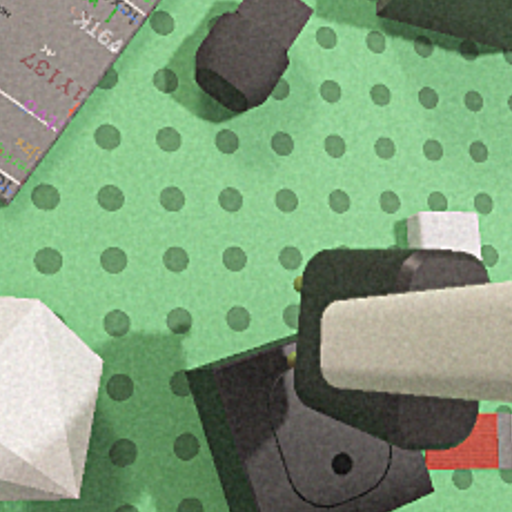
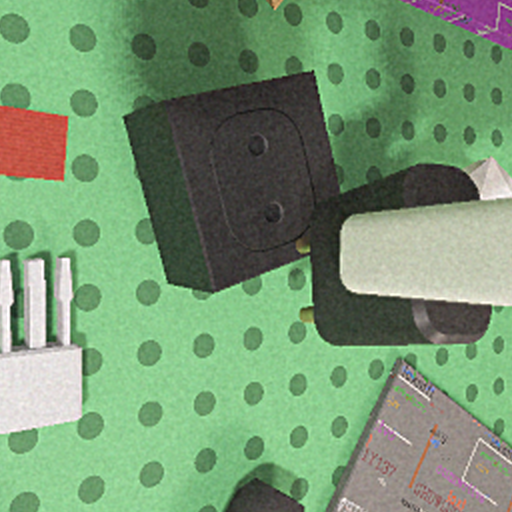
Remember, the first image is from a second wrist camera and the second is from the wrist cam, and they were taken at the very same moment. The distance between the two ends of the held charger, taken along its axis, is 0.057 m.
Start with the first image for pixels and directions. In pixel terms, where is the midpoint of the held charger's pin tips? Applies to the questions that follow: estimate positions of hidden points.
(296, 322)
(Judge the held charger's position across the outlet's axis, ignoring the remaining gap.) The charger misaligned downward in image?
No
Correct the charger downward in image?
Yes
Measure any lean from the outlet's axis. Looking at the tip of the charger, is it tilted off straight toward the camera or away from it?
Toward
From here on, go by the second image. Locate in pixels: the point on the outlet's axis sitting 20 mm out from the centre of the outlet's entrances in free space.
(310, 174)
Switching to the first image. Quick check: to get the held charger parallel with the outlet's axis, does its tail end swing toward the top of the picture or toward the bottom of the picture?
Up
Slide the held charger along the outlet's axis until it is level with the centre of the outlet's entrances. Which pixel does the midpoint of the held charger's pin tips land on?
(290, 323)
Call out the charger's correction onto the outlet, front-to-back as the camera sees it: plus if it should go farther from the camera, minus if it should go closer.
+9.7 mm
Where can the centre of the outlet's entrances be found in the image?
(331, 429)
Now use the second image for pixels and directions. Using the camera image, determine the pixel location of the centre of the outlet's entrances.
(265, 179)
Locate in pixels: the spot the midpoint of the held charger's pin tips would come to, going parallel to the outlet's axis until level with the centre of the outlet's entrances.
(294, 278)
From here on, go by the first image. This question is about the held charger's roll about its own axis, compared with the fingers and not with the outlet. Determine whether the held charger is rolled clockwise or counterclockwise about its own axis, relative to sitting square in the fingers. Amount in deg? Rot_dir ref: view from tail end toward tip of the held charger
1 degree counterclockwise
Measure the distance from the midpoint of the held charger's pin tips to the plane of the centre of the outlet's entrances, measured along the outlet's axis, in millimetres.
4.1
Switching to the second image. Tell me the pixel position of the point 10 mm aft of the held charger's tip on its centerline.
(323, 276)
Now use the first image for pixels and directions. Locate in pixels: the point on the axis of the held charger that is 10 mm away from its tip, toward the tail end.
(316, 325)
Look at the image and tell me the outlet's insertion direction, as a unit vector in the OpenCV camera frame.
[-0.29, 0.10, 0.95]
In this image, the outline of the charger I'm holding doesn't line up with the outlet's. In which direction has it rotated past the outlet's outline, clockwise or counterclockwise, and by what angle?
Clockwise, 20°.
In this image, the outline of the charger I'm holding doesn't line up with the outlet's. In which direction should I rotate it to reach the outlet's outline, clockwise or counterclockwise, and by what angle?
Counterclockwise, 20°.
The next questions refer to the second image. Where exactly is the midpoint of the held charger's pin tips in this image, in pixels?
(303, 279)
